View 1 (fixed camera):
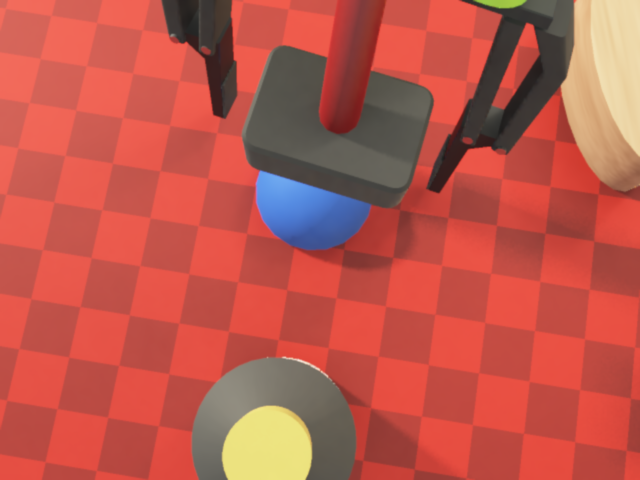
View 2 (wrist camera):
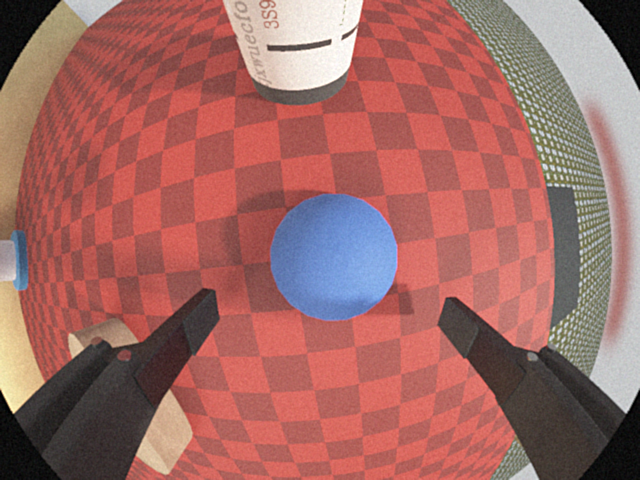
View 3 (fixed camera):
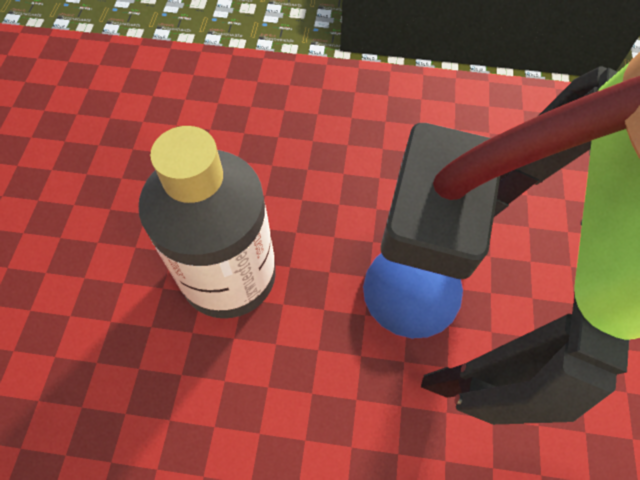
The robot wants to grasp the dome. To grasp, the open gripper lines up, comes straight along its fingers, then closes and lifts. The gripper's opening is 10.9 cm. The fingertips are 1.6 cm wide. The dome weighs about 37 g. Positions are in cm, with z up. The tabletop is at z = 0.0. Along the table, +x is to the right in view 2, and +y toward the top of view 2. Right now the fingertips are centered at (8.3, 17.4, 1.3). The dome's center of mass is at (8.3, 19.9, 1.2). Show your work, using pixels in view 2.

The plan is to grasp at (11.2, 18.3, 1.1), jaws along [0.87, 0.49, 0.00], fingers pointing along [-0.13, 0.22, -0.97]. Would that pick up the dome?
Open fingertips: (296, 347) and (473, 234)
Their height above the table: 1.1 cm
Way in: clear.
The fingers overlap it by 0.9 cm from their tips.
They only catch its edge, so the first finger pushes it aside.
Answer: No
